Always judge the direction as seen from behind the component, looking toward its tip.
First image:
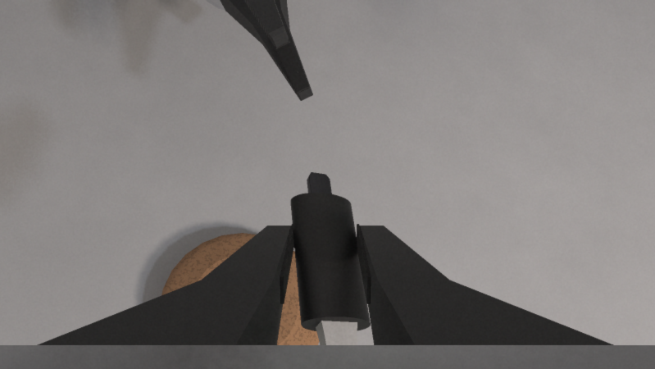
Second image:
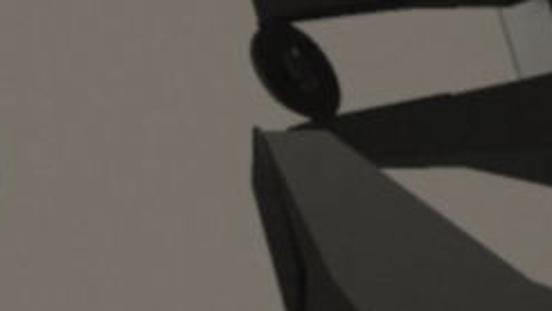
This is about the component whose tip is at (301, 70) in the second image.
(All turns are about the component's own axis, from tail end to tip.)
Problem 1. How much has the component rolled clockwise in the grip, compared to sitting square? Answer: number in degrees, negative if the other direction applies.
21

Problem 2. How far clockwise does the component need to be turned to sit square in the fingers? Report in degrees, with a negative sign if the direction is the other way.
-21
